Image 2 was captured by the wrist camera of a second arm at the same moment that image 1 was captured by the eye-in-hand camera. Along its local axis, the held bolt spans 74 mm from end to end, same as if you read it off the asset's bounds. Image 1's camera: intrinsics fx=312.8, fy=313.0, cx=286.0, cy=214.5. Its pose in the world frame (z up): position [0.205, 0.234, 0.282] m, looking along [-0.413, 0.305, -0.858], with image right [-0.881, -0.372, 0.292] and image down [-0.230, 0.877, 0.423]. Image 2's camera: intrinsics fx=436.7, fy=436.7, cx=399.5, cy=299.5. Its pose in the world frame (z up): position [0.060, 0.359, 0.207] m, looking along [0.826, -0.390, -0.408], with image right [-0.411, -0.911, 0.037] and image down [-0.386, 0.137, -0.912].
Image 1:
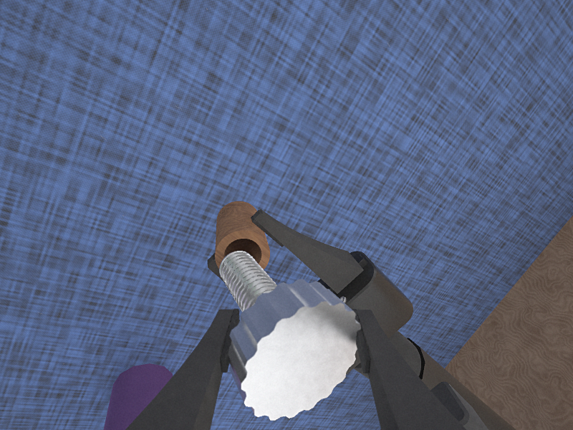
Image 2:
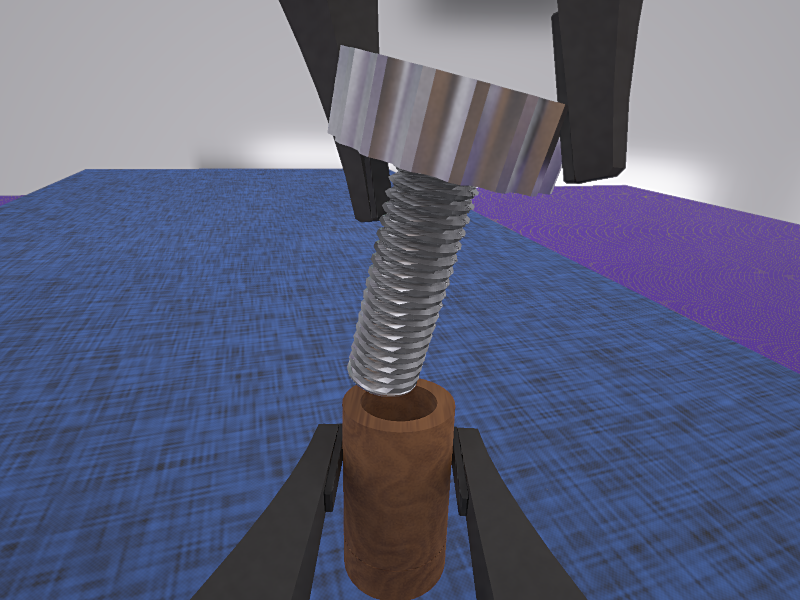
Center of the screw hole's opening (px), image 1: [243, 255]
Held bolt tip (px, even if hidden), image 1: [236, 266]
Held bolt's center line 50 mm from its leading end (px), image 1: [276, 321]
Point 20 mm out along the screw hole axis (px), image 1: [245, 274]
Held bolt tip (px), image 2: [382, 374]
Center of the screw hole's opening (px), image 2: [398, 400]
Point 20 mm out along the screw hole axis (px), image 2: [400, 332]
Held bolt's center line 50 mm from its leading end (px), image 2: [430, 196]
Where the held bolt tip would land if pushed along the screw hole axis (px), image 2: [381, 398]
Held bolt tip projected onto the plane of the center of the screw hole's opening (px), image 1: [235, 260]
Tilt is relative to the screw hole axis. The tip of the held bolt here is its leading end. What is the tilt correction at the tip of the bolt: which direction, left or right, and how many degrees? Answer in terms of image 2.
Right, 12°
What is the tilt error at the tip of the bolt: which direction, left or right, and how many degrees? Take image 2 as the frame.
Left, 12°
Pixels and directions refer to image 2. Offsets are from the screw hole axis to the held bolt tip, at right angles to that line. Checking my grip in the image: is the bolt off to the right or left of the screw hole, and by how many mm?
Left, 4.7 mm
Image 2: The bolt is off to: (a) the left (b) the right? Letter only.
a
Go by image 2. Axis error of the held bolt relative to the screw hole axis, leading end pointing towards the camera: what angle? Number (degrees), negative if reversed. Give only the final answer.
-12
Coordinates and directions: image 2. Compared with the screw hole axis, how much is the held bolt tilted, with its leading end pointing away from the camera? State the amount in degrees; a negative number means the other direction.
12
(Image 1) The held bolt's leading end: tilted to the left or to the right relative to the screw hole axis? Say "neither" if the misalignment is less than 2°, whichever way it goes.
Left
